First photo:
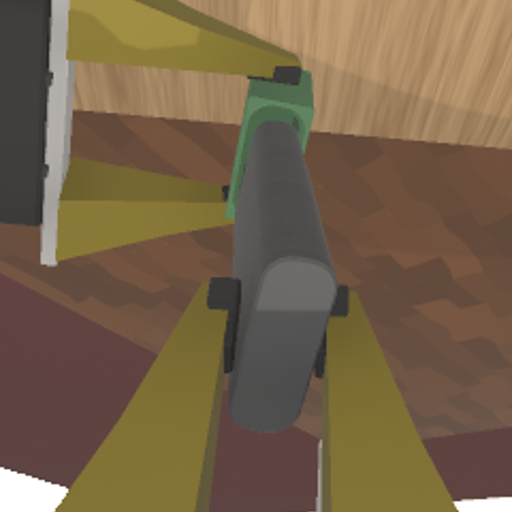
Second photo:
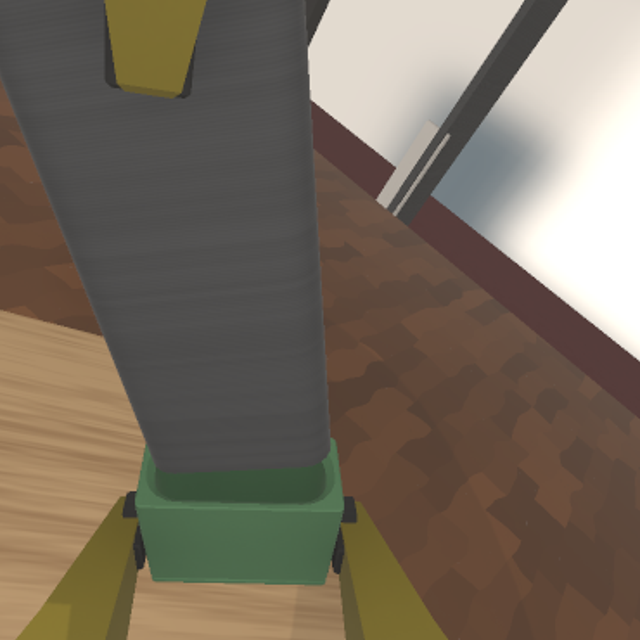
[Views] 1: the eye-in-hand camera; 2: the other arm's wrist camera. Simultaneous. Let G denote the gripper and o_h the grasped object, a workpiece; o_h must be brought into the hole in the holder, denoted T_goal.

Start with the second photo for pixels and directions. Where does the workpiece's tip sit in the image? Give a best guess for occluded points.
(240, 446)
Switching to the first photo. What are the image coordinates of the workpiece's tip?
(266, 178)
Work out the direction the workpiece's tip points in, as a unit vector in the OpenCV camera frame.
[-0.06, -0.34, 0.94]
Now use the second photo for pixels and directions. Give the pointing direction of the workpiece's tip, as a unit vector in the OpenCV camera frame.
[0.14, 0.72, 0.68]
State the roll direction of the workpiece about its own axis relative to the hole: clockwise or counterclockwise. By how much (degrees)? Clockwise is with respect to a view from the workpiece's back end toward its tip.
clockwise, 2°
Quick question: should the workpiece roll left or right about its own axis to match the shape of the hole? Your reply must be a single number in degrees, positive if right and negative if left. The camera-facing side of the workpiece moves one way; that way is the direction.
2
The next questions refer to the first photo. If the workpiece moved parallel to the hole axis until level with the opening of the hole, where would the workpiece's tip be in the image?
(267, 166)
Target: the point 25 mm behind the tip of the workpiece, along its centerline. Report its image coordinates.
(268, 207)
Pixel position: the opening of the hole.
(267, 166)
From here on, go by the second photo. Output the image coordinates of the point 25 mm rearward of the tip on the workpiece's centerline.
(221, 361)
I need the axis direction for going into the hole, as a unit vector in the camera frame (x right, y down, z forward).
[-0.02, 0.70, 0.71]
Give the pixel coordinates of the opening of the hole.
(240, 469)
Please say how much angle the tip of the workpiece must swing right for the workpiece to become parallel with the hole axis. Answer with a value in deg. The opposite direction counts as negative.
-9
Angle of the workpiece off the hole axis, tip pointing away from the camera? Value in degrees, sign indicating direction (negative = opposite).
-2
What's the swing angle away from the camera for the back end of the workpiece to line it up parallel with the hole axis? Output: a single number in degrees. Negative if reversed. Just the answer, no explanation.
-2
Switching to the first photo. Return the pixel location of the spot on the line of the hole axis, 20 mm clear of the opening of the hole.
(265, 195)
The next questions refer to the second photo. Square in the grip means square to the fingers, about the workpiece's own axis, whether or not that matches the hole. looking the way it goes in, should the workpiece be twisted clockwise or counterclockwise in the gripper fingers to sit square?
counterclockwise
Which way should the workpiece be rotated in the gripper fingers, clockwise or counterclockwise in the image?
Counterclockwise
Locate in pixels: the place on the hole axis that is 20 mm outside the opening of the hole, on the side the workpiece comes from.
(241, 411)
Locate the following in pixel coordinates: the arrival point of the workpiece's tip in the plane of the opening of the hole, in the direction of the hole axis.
(240, 470)
